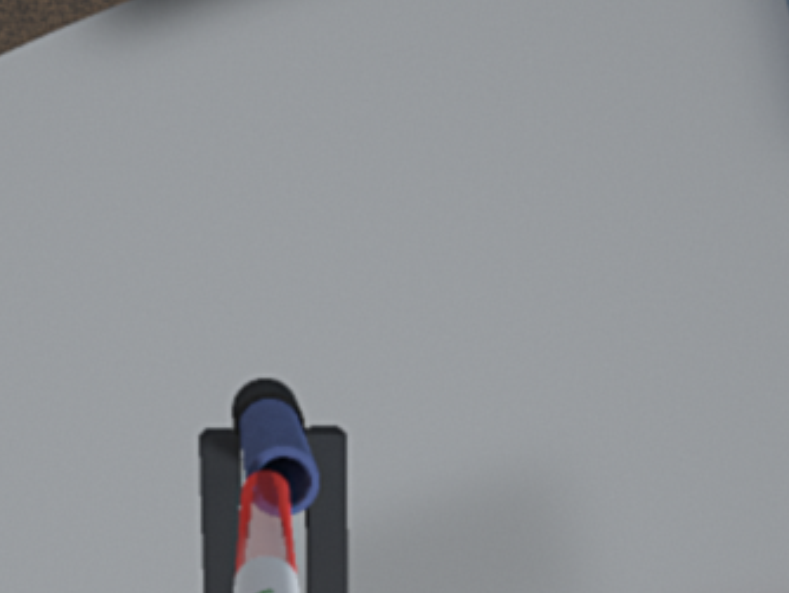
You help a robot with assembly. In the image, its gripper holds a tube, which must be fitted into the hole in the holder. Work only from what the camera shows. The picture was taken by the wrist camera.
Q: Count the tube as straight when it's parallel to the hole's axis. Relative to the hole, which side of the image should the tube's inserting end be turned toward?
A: Left
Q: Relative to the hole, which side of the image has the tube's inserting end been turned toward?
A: Right
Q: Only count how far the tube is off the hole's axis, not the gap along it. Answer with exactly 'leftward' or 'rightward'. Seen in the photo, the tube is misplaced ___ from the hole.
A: leftward
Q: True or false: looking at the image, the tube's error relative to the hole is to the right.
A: False
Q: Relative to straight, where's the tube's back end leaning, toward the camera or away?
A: It's leaning toward the camera.
